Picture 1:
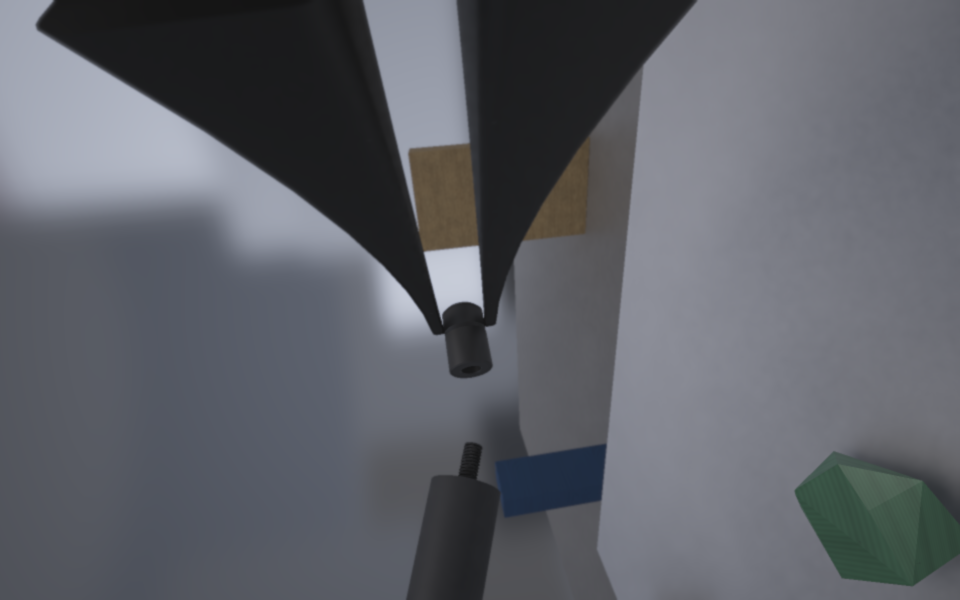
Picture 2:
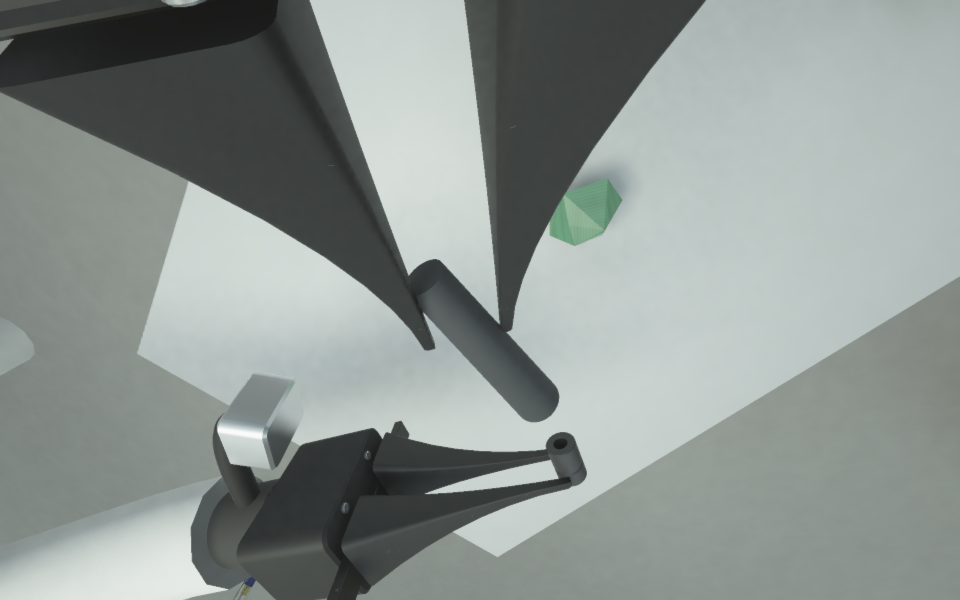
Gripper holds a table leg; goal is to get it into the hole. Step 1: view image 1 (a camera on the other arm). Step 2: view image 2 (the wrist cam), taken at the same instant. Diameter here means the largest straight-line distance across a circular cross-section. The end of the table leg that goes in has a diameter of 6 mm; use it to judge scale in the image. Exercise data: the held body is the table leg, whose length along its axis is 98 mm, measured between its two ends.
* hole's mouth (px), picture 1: [471, 370]
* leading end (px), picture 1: [473, 445]
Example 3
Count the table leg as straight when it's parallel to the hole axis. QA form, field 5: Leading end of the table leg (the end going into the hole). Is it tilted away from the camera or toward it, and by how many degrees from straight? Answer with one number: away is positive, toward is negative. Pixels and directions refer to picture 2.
18°
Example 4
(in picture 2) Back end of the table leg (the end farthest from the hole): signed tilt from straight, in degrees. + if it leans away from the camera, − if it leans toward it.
-18°
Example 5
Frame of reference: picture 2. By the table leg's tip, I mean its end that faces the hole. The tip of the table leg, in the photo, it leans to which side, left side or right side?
right
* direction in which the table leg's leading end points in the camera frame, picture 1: [0.18, -0.77, 0.62]
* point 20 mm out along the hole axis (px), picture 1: [481, 429]
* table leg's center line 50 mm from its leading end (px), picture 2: [496, 356]
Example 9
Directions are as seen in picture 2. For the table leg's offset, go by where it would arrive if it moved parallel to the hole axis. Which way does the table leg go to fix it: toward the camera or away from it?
Away from the camera, 3 mm.
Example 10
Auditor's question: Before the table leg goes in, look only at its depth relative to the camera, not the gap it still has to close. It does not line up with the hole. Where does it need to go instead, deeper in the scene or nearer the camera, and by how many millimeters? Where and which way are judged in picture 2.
Deeper in the scene, 3 mm
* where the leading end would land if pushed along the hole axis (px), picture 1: [462, 372]
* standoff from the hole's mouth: 24 mm
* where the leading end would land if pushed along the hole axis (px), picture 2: [562, 447]
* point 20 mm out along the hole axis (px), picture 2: [548, 413]
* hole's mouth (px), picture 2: [560, 443]
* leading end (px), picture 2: [547, 411]
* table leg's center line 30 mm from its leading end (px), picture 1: [452, 558]
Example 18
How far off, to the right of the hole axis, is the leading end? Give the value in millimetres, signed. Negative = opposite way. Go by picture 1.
-3
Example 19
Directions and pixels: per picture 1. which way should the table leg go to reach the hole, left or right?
right
